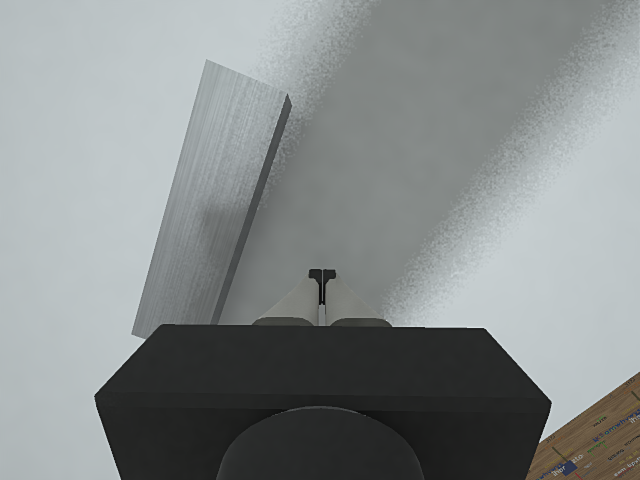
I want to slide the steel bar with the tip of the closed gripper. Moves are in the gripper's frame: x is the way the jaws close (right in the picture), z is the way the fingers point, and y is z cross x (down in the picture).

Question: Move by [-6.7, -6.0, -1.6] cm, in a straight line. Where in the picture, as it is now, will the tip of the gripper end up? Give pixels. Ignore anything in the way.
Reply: [161, 165]

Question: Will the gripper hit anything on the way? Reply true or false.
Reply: false
